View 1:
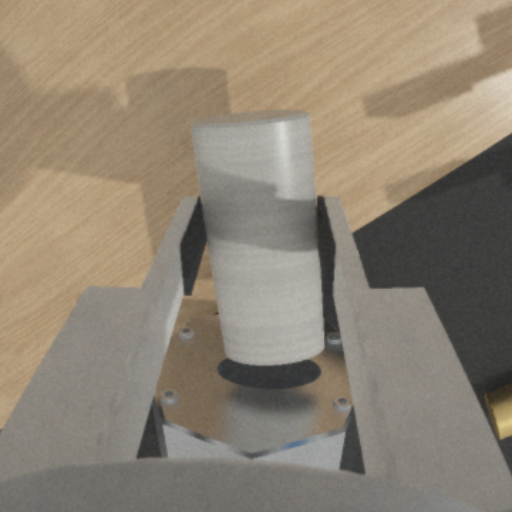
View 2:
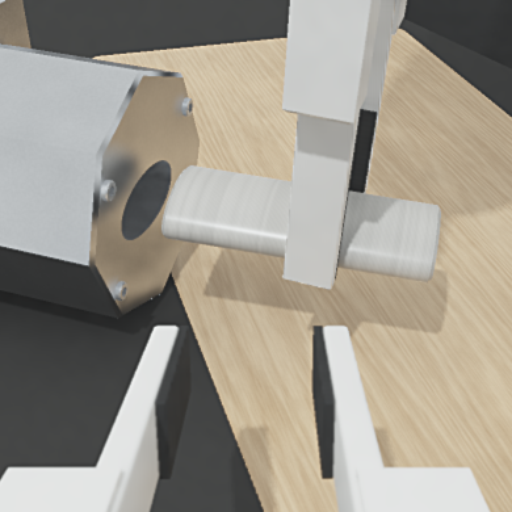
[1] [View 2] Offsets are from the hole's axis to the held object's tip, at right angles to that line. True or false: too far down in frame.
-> False
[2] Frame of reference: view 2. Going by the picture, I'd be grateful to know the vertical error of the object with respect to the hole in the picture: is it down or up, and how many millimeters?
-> Up, 1.5 mm
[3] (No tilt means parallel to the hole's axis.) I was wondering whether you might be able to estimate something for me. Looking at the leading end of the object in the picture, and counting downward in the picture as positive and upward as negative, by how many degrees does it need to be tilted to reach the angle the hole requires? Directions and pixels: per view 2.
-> -1.8°
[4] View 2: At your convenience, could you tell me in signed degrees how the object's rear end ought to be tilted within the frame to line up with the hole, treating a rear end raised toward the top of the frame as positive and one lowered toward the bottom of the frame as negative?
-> -1.8°
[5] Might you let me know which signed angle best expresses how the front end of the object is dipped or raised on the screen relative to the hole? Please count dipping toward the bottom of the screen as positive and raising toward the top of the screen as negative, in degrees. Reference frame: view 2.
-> +1.8°
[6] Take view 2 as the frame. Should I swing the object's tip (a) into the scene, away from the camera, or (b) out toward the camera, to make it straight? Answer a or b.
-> a
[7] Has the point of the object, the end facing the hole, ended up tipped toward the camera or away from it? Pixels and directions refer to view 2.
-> Toward the camera
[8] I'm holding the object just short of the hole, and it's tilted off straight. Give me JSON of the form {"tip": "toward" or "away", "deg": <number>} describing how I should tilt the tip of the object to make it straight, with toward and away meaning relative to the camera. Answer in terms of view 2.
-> {"tip": "away", "deg": 6.7}
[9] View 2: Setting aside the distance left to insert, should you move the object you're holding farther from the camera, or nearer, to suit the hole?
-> Farther
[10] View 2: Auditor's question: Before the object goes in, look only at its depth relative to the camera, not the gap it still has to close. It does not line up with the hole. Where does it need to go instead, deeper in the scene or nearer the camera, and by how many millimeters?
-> Deeper in the scene, 3.5 mm
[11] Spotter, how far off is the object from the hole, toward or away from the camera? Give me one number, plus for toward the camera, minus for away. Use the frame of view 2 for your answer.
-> +3.5 mm
